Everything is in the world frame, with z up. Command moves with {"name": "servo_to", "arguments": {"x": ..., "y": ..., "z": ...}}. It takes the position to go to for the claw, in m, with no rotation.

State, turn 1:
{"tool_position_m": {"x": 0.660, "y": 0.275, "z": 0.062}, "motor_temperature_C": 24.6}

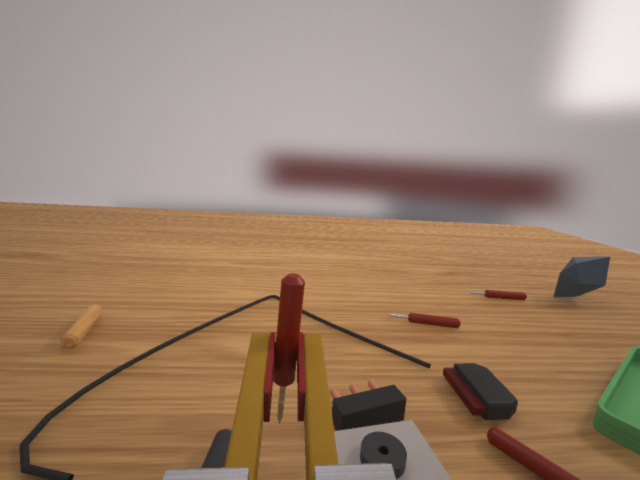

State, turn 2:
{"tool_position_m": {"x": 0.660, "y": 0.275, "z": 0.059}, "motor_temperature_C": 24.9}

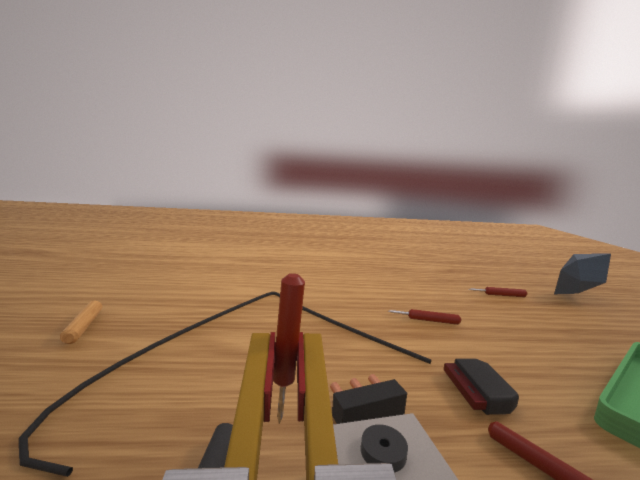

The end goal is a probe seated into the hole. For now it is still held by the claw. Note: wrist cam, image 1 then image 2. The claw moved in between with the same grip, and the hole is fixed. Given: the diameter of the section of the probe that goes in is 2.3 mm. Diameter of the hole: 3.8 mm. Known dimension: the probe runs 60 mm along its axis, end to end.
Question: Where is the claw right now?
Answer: {"x": 0.660, "y": 0.275, "z": 0.059}
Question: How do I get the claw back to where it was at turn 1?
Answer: {"name": "servo_to", "arguments": {"x": 0.660, "y": 0.275, "z": 0.062}}
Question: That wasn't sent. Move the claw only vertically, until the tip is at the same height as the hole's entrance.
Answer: {"name": "servo_to", "arguments": {"x": 0.660, "y": 0.275, "z": 0.058}}
